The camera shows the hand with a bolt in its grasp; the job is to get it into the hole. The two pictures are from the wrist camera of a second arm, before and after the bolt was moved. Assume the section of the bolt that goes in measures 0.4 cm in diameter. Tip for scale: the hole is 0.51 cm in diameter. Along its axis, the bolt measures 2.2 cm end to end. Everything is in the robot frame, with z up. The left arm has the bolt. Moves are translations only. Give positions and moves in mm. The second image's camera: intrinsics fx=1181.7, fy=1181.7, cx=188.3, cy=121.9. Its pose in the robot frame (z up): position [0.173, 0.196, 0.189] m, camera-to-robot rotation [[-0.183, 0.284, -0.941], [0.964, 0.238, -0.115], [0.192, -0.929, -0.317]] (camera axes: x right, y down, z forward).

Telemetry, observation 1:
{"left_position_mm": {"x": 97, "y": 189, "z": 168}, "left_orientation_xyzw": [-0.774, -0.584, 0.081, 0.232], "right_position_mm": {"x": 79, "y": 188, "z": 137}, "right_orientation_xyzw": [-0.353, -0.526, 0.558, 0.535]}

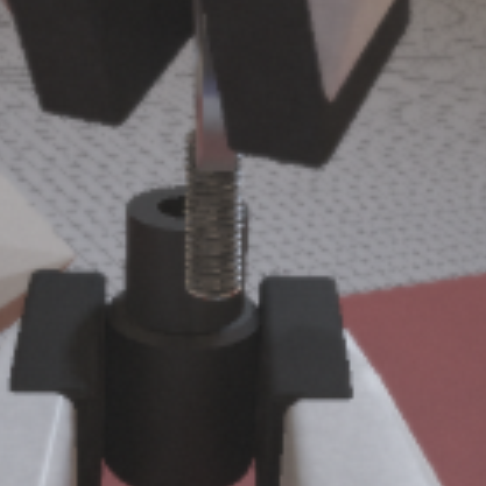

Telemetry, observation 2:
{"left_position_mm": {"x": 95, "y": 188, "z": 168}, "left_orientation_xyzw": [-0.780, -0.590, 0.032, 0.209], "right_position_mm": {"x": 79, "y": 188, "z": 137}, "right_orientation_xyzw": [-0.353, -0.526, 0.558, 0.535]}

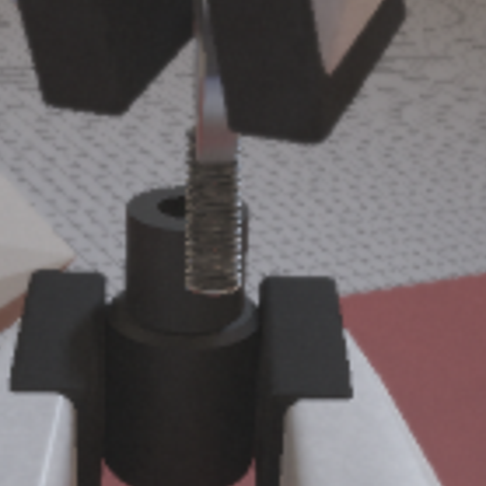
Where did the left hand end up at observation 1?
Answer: {"x": 97, "y": 189, "z": 168}

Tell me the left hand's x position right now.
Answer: 95
